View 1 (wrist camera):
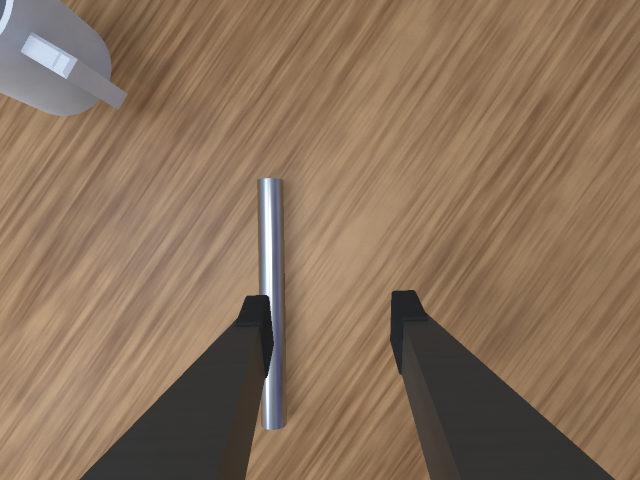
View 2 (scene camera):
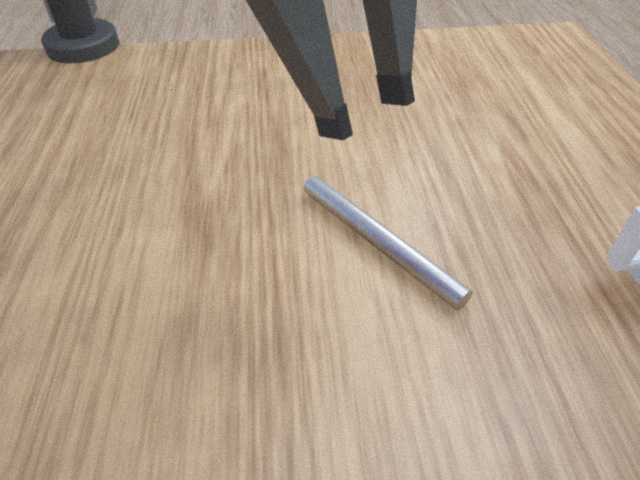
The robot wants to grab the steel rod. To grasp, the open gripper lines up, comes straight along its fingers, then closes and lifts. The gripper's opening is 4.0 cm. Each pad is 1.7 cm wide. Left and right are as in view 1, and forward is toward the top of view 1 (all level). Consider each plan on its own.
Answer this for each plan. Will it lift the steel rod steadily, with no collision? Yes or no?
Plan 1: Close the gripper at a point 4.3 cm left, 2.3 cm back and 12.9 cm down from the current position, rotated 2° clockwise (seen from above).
Yes
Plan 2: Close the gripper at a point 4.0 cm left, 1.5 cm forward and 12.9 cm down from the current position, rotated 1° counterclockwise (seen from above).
Yes
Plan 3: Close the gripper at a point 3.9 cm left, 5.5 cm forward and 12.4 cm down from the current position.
No
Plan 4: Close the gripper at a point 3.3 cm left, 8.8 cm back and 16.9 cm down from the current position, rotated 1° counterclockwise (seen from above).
No
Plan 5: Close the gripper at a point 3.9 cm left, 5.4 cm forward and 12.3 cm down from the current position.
No
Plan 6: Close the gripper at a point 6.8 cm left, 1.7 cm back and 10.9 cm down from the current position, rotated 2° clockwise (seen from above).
No
